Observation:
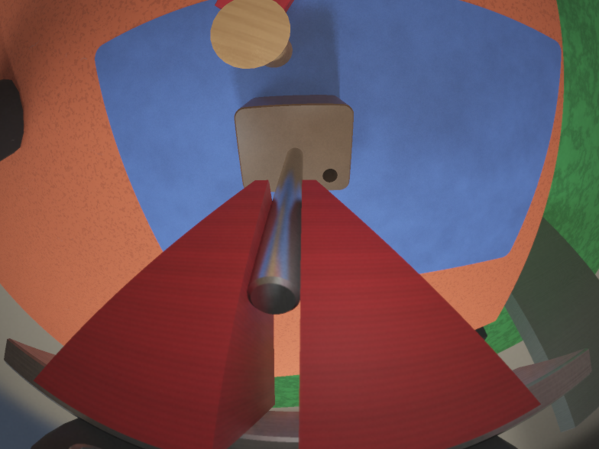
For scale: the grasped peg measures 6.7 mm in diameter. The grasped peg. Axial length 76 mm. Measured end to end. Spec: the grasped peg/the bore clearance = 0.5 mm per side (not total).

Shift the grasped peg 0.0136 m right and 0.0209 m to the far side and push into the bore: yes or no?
No. Swing the grasped peg's tail end 7.7° to the far side, pivoting on its tip. Then make that move, and push it straight in.
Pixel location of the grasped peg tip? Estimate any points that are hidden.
(295, 155)
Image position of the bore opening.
(330, 175)
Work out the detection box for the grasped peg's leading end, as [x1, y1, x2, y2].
[288, 148, 301, 162]
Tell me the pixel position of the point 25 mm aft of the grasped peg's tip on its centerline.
(292, 173)
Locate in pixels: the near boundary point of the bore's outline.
(329, 168)
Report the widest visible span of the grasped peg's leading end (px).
14
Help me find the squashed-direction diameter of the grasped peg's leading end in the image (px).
13
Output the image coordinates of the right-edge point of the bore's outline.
(337, 174)
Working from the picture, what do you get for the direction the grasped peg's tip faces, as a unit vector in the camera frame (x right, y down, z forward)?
[0.00, -0.47, 0.88]
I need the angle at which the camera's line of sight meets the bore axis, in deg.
25.8
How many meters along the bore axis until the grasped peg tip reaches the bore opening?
0.0196 m
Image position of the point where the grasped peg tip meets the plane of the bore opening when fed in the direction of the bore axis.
(295, 141)
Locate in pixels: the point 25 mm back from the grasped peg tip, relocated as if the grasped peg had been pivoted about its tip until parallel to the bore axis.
(295, 183)
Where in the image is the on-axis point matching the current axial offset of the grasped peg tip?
(335, 194)
